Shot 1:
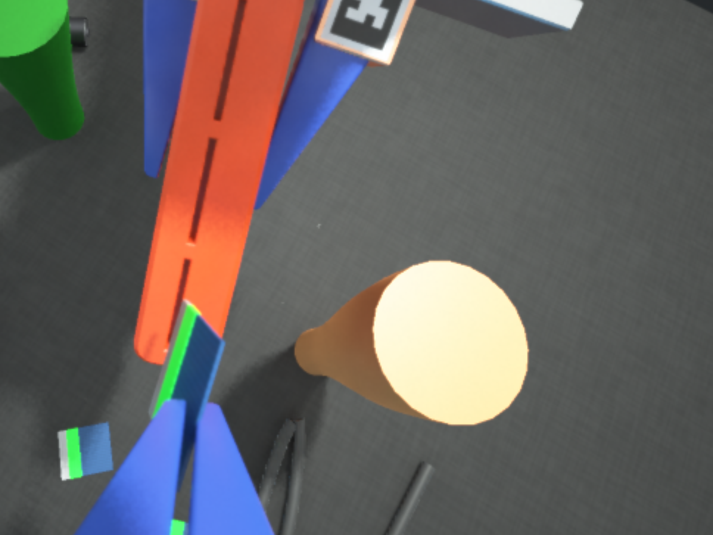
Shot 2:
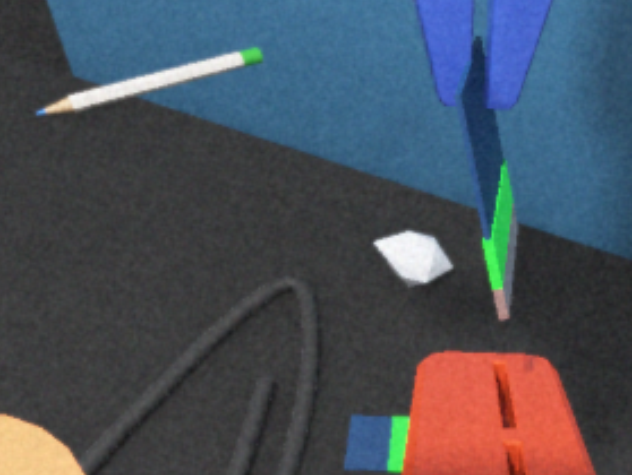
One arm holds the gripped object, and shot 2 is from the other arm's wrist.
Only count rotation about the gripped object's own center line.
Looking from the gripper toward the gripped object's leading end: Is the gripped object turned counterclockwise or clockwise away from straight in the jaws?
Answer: clockwise
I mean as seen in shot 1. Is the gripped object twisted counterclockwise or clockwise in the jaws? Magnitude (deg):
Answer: 12.1° clockwise
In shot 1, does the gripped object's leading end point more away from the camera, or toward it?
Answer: away
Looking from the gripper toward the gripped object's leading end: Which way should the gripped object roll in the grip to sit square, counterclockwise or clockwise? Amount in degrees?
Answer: 12.1° counterclockwise
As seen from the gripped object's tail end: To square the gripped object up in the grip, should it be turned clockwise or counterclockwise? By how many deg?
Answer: 12.1° counterclockwise
